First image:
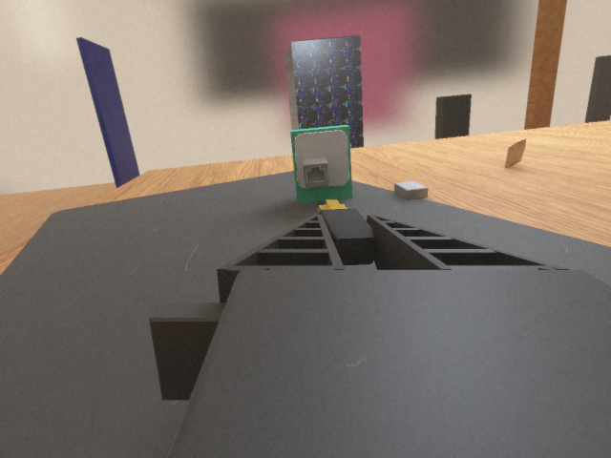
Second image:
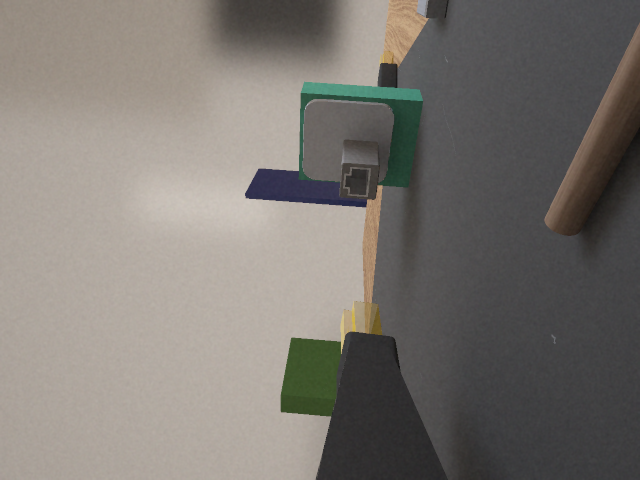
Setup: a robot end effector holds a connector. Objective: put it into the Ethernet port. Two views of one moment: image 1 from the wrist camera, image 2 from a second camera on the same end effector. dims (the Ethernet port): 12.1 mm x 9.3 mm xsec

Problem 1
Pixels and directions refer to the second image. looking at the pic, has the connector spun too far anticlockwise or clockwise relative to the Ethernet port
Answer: clockwise

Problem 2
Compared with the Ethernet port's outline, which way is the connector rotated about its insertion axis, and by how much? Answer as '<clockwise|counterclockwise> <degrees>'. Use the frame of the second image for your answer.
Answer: clockwise 5

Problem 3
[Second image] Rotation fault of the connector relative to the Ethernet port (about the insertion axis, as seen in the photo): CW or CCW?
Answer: CW

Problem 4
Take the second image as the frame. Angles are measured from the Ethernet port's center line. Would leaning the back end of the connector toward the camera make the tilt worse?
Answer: Yes

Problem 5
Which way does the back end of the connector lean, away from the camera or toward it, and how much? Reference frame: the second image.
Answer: Toward the camera, 6 degrees.

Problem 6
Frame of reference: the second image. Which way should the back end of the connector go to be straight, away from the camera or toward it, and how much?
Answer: Away from the camera, 6 degrees.

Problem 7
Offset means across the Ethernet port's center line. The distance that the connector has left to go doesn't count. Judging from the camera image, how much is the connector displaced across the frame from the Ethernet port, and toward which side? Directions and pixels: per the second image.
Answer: 1.0 mm toward the right

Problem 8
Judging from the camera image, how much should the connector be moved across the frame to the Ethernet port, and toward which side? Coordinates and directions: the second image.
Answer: 1.0 mm toward the left

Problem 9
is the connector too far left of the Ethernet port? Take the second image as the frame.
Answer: no

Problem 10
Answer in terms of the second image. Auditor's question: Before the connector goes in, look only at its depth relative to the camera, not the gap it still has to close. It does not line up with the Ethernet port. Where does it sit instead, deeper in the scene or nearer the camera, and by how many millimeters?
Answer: Nearer the camera, 3.2 mm

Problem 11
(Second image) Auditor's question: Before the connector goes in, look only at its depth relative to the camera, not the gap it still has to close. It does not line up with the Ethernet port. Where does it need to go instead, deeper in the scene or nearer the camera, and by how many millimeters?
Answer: Deeper in the scene, 3.2 mm

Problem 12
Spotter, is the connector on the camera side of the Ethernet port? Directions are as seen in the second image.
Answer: Yes
